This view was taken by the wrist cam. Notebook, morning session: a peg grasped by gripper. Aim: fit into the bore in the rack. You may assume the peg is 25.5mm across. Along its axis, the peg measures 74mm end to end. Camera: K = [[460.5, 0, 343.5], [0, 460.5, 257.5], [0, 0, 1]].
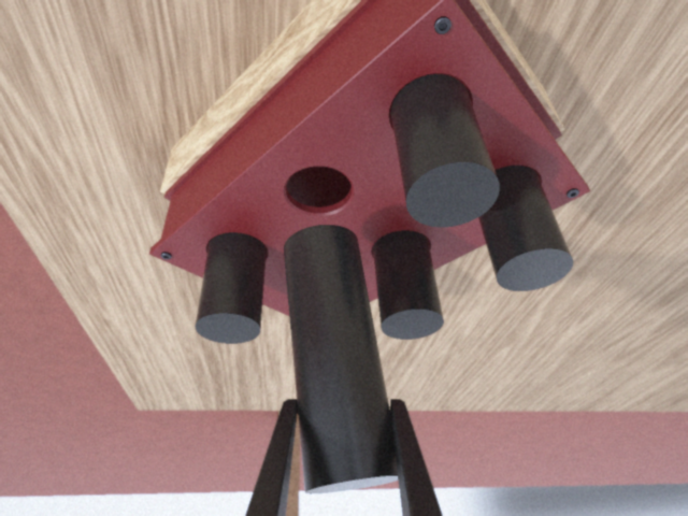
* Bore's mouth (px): (319, 192)
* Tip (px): (321, 246)
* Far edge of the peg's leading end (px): (321, 265)
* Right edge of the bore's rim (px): (352, 192)
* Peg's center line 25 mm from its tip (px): (330, 313)
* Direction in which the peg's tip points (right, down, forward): [-0.14, -0.85, 0.51]
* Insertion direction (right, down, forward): [-0.04, -0.80, 0.60]
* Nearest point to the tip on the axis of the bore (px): (319, 254)
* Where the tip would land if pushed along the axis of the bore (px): (320, 184)
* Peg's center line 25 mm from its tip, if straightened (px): (322, 310)
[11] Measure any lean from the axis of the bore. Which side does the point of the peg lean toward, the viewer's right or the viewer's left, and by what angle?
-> The viewer's left, 6°
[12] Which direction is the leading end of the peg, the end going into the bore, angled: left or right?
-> left
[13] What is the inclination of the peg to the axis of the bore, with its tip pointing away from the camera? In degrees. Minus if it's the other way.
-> -5
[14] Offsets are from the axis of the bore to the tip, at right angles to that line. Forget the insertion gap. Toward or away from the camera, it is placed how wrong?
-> Too much toward the camera
